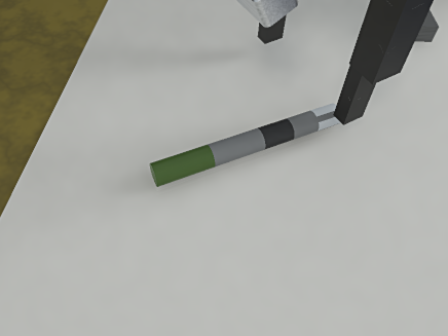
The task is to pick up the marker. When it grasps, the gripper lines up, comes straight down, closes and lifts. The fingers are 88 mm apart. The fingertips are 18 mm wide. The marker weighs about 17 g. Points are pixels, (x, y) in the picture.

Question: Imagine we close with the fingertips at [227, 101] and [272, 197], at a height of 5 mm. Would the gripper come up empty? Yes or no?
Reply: No
